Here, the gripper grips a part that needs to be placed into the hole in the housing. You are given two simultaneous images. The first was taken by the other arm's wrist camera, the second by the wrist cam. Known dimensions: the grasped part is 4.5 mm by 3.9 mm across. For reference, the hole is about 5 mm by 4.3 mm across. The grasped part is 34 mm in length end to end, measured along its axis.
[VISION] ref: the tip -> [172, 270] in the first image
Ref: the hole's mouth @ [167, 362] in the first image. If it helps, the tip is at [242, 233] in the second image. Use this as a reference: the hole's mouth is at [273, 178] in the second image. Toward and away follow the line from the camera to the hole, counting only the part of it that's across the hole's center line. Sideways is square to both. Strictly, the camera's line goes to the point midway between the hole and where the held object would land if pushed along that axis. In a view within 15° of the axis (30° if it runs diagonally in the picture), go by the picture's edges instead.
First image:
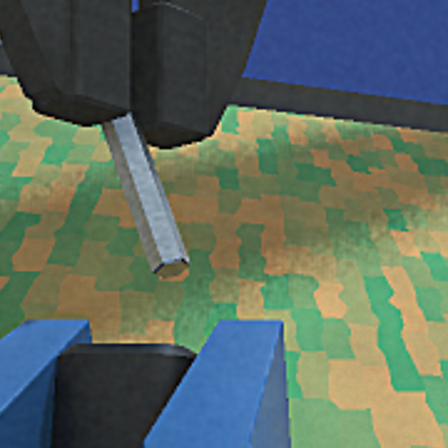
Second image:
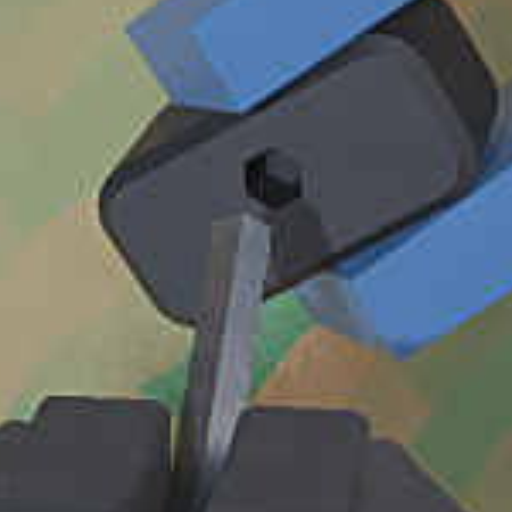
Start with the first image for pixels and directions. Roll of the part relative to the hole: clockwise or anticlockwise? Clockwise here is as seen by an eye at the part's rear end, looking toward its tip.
clockwise
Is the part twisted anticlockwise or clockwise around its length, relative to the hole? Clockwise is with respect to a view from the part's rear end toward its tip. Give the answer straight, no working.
clockwise
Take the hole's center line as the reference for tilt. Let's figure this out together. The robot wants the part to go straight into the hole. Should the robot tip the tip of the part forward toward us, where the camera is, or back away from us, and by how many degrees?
Back away from us, 15.6 degrees.
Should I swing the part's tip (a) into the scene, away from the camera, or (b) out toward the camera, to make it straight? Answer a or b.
a
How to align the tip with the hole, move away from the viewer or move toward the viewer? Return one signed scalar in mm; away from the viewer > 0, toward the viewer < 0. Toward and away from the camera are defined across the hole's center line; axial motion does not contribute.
0.1
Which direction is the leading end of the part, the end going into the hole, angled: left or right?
right
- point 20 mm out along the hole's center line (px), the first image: [176, 193]
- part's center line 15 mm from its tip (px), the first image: [134, 164]
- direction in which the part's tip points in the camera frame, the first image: [0.39, 0.87, -0.31]
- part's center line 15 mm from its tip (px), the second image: [215, 403]
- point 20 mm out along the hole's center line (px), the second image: [210, 286]
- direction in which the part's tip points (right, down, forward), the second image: [0.02, -0.67, 0.74]
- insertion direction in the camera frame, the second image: [0.09, -0.30, 0.95]
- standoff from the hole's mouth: 10.8 mm
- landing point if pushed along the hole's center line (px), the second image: [274, 178]
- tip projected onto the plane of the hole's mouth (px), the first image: [167, 362]
